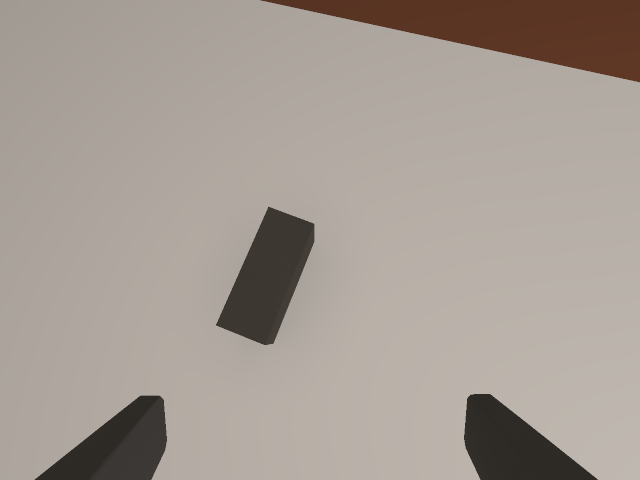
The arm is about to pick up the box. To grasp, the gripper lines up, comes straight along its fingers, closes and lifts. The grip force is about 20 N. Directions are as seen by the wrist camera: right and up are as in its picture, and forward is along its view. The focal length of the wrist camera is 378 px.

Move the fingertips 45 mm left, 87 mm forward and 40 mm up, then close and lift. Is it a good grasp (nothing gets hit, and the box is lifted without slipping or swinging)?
Yes.

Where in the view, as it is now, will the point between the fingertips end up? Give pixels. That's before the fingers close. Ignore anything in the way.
[229, 260]

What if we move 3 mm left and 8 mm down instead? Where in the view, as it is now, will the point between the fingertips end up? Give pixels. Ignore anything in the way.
[306, 446]

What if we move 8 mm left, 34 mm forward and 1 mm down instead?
[295, 378]

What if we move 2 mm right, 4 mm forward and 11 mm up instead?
[322, 375]
